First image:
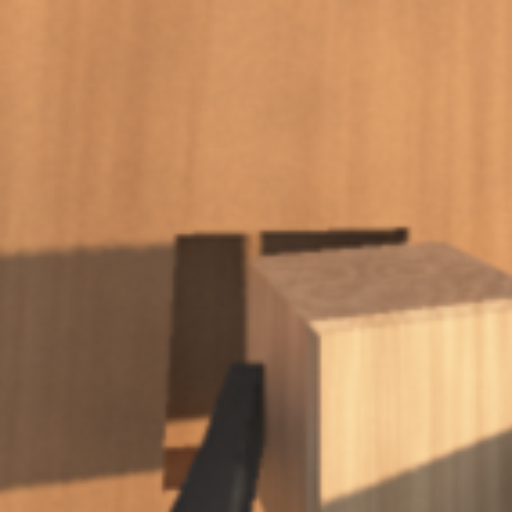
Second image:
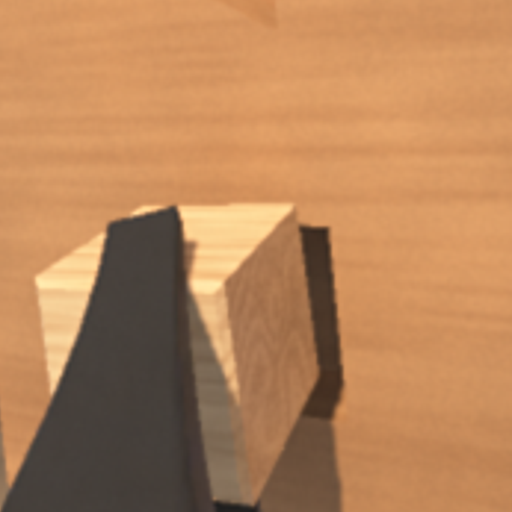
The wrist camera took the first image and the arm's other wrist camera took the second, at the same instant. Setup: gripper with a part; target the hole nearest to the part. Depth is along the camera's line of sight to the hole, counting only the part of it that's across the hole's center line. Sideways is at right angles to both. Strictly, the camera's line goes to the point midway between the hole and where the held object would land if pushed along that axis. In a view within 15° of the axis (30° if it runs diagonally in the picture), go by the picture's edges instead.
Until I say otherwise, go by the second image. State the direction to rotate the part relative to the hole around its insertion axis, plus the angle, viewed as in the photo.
clockwise, 3°
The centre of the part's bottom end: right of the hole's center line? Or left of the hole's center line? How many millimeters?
Left, 4.5 mm
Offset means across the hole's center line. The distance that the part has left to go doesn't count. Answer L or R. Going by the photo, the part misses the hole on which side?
L
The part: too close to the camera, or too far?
Too close
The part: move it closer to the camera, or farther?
Farther
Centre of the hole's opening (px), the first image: [292, 352]
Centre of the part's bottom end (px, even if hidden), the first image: [346, 349]
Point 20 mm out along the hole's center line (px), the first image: [332, 406]
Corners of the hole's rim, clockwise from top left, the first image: [175, 233], [408, 227], [402, 464], [162, 491]
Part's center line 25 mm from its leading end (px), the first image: [420, 426]
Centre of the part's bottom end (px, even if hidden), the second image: [229, 284]
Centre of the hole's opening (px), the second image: [244, 315]
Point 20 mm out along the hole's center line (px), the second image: [188, 387]
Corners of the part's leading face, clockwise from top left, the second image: [151, 210], [292, 208], [313, 365], [170, 355]
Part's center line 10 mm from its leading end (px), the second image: [203, 313]
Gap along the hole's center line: 2.9 mm
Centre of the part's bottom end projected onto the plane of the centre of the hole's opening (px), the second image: [236, 276]
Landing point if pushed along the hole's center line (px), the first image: [340, 343]
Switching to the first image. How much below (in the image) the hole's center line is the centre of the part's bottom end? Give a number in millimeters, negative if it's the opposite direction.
-0.5
